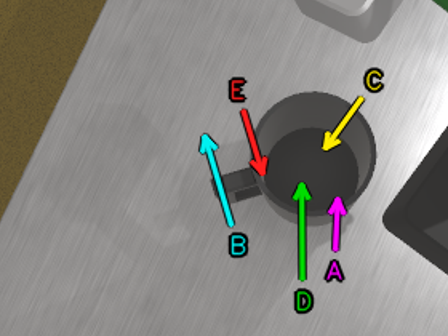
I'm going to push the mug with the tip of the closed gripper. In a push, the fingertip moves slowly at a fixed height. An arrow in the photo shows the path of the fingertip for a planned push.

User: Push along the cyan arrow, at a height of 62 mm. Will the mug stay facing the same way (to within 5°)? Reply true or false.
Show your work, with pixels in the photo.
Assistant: The push goes from (231, 224) to (205, 137).
In the photo, it goes mostly up.
The center of mass is at (303, 169). Projected to the push's height, it's at (303, 164).
The push's line passes left of the center of mass.
Pushing up, left of the center of mass, turns it clockwise.
Answer: false
